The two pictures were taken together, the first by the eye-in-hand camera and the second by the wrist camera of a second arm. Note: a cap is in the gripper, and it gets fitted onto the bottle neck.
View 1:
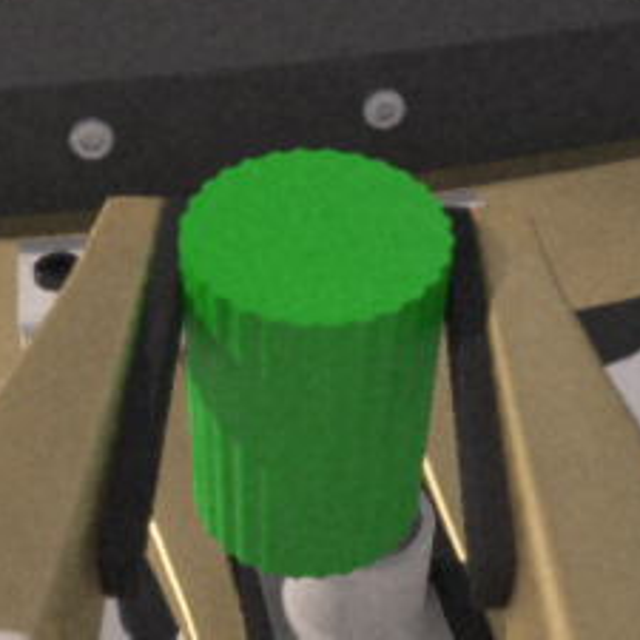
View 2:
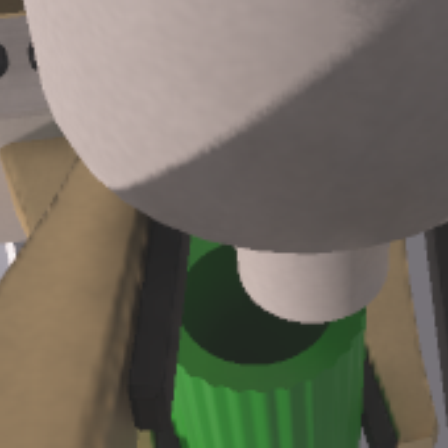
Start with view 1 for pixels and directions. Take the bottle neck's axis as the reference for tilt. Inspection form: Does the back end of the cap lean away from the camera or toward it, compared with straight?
The back end leans 2.9° toward the camera.
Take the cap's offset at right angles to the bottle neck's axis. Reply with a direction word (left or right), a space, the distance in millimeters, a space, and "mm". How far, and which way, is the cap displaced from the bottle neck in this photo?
left 4.5 mm
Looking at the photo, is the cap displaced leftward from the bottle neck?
Yes
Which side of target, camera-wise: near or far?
Near.
